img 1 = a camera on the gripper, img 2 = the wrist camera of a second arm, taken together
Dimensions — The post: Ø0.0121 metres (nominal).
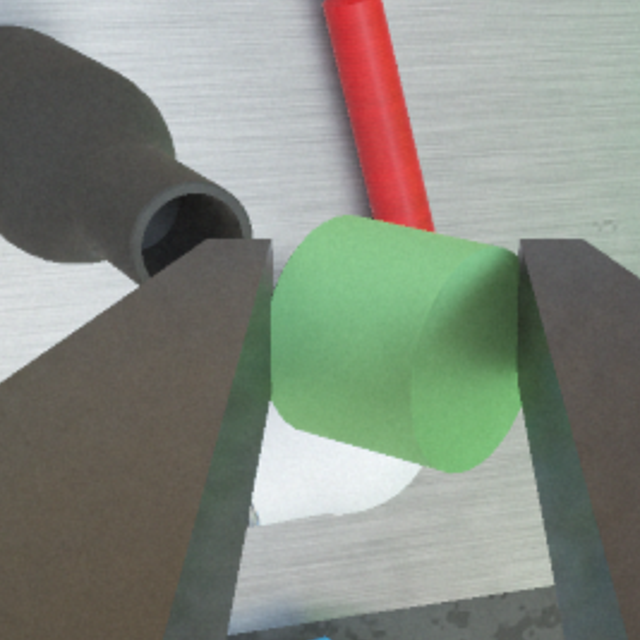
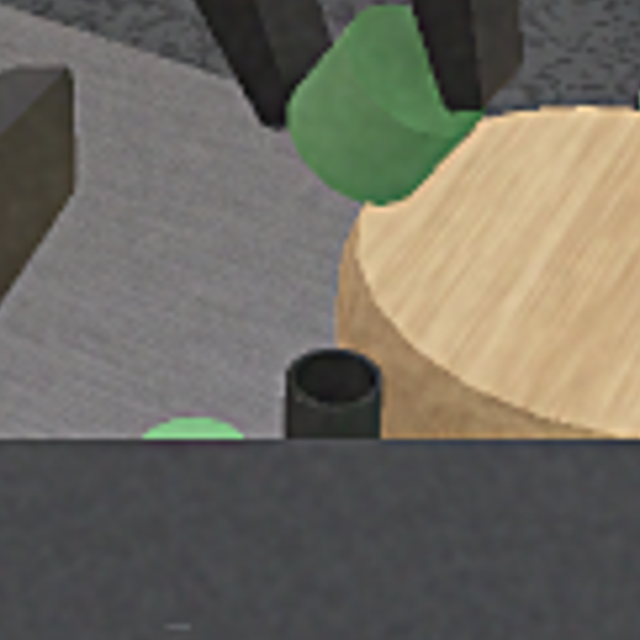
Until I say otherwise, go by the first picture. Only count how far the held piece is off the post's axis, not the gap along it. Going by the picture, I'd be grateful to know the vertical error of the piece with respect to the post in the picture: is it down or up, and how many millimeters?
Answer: Up, 1.3 mm
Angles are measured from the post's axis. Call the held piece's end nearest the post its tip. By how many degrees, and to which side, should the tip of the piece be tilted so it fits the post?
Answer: 31° to the right
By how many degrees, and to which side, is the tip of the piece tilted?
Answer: 31° to the left
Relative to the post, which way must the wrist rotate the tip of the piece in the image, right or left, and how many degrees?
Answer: Right, 31 degrees
